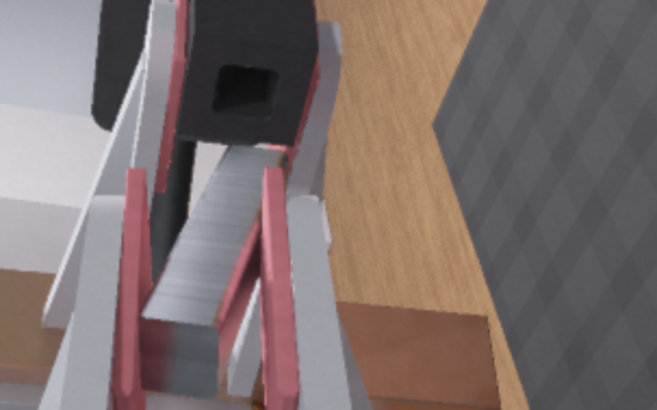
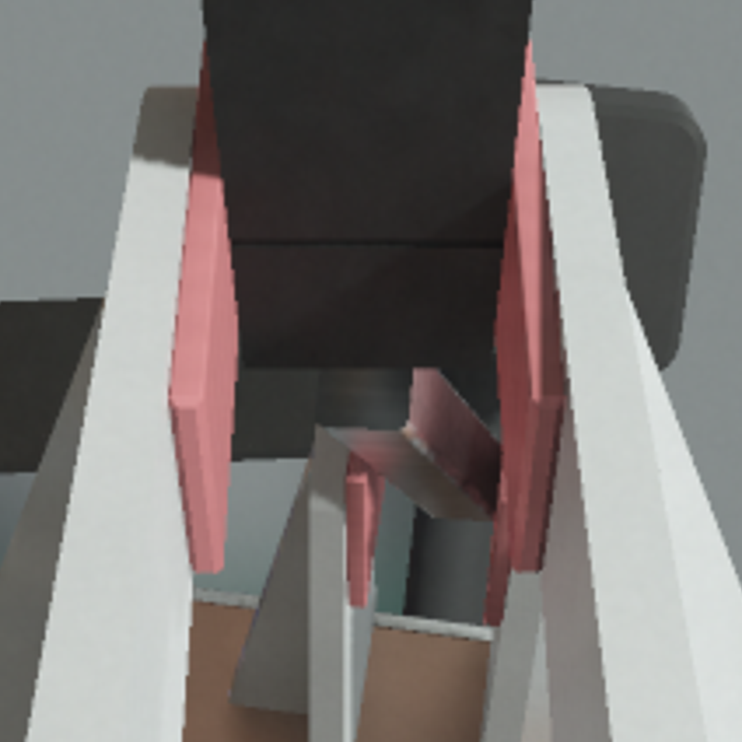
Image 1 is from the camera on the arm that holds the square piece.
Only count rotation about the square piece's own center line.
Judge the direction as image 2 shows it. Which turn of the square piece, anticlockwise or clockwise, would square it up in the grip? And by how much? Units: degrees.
2 degrees clockwise
